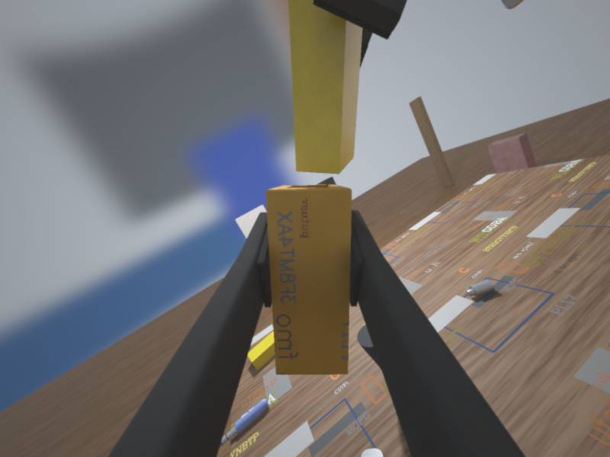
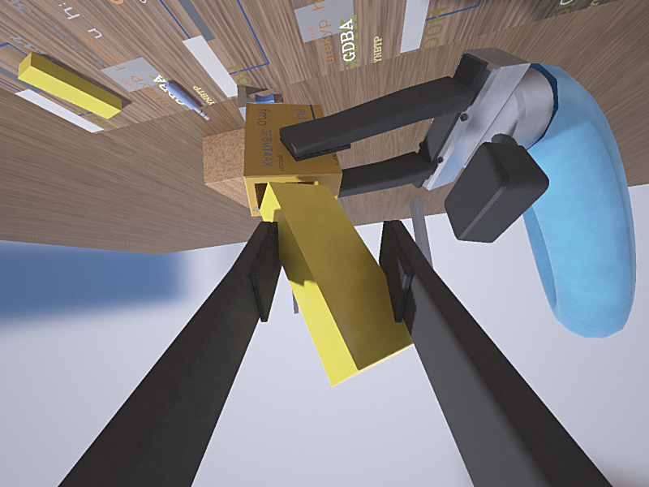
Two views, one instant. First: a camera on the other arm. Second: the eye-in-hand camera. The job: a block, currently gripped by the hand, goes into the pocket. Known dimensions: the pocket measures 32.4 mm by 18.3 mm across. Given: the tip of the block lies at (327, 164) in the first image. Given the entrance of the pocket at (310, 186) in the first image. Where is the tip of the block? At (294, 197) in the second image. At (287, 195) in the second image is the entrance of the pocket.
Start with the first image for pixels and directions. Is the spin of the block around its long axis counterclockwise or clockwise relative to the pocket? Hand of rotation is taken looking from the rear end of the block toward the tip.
Clockwise
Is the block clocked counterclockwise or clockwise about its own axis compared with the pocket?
Clockwise
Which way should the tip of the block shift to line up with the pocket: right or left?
Left
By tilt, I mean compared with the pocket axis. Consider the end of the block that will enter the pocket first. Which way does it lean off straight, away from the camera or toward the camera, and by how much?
Away from the camera, 15°
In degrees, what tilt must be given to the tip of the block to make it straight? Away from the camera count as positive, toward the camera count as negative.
-15°
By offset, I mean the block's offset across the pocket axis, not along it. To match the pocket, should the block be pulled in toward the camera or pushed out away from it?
Pushed out
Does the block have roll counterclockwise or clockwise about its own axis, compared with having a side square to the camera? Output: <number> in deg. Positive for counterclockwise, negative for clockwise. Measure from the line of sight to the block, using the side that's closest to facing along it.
-15
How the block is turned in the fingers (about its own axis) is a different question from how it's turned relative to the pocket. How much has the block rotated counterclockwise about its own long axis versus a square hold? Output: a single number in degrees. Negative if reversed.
-27
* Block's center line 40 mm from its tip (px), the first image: (329, 47)
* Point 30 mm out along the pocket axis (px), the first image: (309, 113)
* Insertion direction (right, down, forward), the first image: [0.02, 0.98, 0.21]
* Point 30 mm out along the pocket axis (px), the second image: (293, 241)
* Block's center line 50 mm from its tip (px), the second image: (340, 284)
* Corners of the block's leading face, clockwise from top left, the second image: (268, 181), (326, 185), (314, 210), (259, 210)
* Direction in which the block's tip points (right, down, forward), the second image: [-0.42, -0.76, 0.50]
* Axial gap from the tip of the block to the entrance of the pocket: 9.1 mm
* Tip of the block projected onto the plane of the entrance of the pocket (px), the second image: (292, 184)
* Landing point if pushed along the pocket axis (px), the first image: (327, 186)
